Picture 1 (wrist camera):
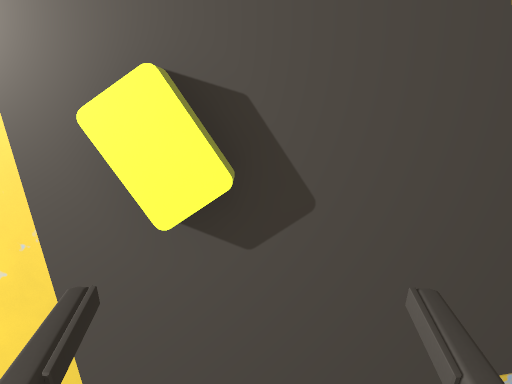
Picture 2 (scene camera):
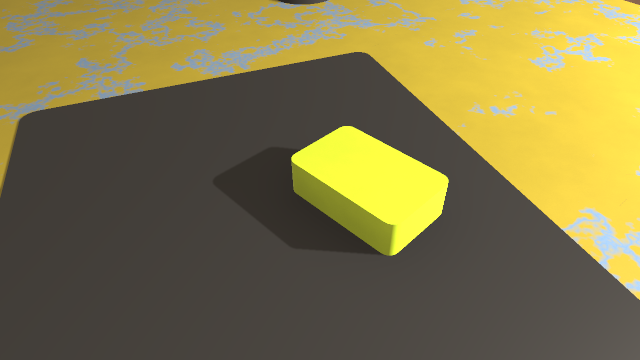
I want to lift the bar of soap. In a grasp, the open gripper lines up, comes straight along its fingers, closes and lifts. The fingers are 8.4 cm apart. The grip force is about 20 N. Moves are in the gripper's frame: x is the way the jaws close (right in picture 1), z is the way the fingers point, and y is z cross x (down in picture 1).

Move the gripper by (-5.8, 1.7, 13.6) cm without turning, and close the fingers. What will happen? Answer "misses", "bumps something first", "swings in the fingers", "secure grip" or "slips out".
misses

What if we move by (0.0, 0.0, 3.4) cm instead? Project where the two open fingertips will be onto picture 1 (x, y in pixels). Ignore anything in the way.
(132, 229) and (374, 230)

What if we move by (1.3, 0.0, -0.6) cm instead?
(140, 310) and (464, 312)

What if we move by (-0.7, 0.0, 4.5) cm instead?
(121, 213) and (348, 214)

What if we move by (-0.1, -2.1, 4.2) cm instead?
(128, 163) and (373, 164)

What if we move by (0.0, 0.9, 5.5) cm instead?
(149, 220) and (357, 221)

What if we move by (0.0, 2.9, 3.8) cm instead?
(144, 288) and (361, 289)

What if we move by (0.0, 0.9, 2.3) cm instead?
(127, 269) and (378, 270)

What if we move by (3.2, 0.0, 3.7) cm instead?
(225, 224) and (461, 225)
